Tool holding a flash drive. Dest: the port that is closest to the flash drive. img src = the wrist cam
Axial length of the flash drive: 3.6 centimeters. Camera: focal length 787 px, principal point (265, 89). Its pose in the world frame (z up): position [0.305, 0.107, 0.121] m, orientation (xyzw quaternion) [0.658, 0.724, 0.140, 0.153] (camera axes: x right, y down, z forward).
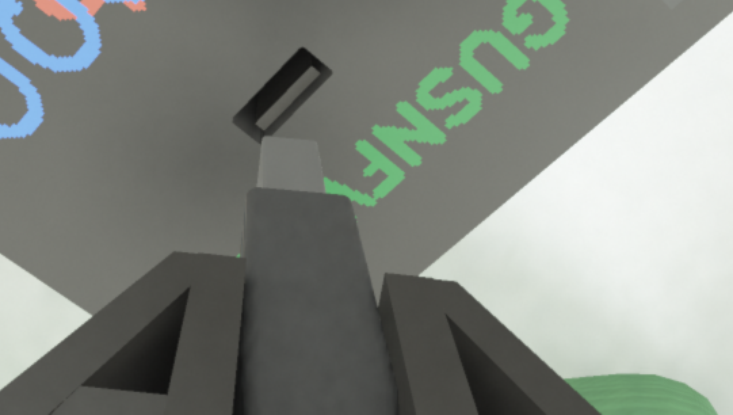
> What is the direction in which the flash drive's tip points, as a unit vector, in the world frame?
[0.08, -0.04, -1.00]

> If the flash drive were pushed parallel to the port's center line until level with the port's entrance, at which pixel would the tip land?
(285, 87)

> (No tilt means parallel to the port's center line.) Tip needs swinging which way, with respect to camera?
Toward the camera.

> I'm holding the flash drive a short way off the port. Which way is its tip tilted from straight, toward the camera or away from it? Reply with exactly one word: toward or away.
away

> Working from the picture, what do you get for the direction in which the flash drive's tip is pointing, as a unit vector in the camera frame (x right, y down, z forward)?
[-0.01, -0.33, 0.94]

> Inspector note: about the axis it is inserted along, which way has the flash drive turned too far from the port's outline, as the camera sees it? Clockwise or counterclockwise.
counterclockwise

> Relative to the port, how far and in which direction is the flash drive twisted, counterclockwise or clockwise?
It's twisted 35° counterclockwise.

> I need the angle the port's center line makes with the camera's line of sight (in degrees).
24

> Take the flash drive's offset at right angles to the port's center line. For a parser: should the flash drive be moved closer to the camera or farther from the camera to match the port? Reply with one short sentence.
It should be moved farther from the camera.

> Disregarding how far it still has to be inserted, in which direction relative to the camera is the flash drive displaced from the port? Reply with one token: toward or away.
toward

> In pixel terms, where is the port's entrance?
(281, 97)

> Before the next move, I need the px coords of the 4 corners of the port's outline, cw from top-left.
(302, 45), (334, 72), (261, 145), (229, 120)

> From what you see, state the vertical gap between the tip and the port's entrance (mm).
24

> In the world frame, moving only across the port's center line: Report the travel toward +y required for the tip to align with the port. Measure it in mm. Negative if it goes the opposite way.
0

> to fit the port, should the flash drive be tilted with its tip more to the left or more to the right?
right

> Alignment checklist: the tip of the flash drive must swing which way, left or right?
right

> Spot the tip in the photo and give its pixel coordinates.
(281, 203)

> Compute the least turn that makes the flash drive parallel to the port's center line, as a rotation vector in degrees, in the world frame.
[2, 5, 0]

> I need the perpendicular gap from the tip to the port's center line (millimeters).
1
